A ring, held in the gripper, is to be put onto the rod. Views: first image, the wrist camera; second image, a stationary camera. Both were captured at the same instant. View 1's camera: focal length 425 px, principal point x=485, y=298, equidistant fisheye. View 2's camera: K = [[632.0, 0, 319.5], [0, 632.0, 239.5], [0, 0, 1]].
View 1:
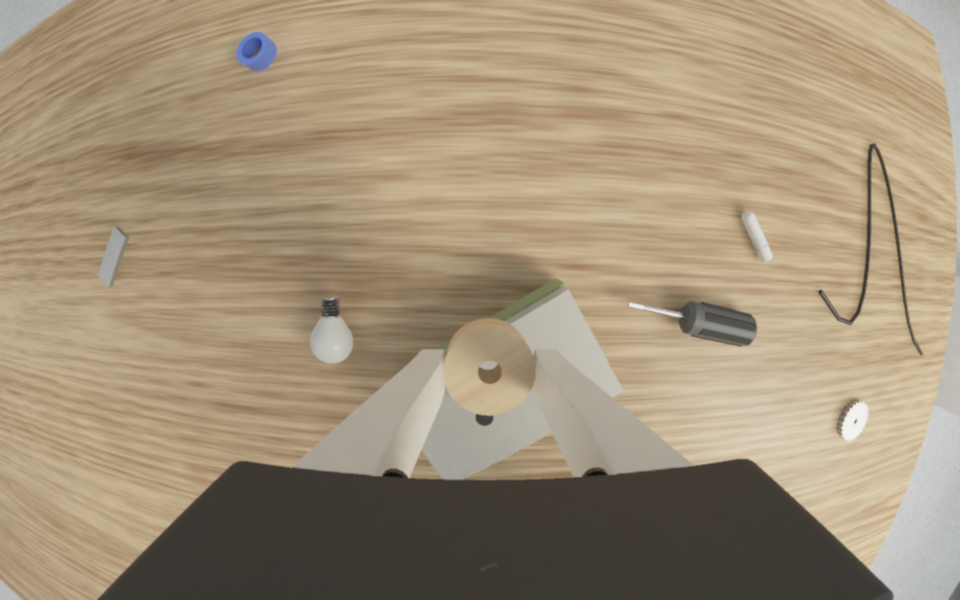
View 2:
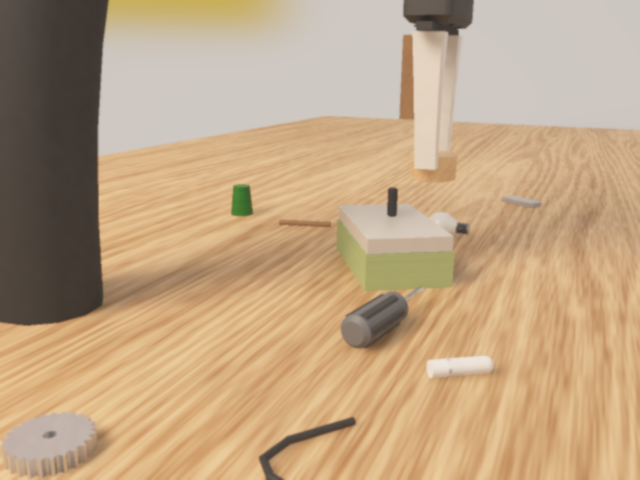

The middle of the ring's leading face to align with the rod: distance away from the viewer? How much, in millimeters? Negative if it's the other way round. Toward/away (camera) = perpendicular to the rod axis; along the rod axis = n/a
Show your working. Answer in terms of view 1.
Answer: View 1: leading end at x=487, y=359, rod at x=484, y=418
View 2: leading end at x=433, y=177, rod at x=393, y=187
Let g be the gap along the axis, d the offset away from view 1's camera, and s the offset to the right in view 1
s ≈ 1.7 mm
In view 1 it looks -26.0 mm out along the axis: 0.41 g + 0.91 d - 0.01 s = -26.0
In view 2 it looks 9.3 mm out along the axis: 0.98 g + 0.05 d - 0.18 s = 9.3
Solving: g = 11.5 mm, d = -33.7 mm
Answer: 33.7
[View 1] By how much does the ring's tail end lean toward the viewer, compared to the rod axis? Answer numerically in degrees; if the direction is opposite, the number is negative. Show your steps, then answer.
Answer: If it were straight, the ring would be seen about 16° from end-on
It's seen about 15° from end-on
Its tail end leans 16 - 15 = 1° toward the viewer, so its leading end points away from the viewer
Answer: 1
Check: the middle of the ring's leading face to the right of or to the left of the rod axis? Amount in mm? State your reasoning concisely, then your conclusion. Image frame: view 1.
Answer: Leading end at x=487, y=359, rod at x=484, y=418
Gap along the axis ≈ 11.4 mm
Pushed straight on, it lands at x=487, y=352
Its miss has a component of 3.6 px to the right
Scale that way ≈ 2.12 px/mm
Offset = 3.6 / 2.12 = 1.7 mm
Answer: Right, 1.7 mm
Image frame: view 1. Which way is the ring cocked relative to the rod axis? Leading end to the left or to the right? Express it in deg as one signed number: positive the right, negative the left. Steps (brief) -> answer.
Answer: Leading end at x=487, y=359
10 mm back along its center line: x=488, y=365
If it were straight, that would be at x=488, y=365
The difference has a component of 0.8 px to the right
At about 2.42 px/mm, that's 0.8 / 2.42 = 0.3 mm
Its tail end leans asin(0.3 / 10) = 2° that way, so its leading end points to the left
Answer: -2
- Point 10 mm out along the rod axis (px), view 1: x=484, y=427
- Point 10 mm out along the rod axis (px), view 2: x=393, y=176
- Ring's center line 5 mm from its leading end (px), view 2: x=433, y=171
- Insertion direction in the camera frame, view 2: [-0.01, 0.96, 0.27]
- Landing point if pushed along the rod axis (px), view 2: x=432, y=191
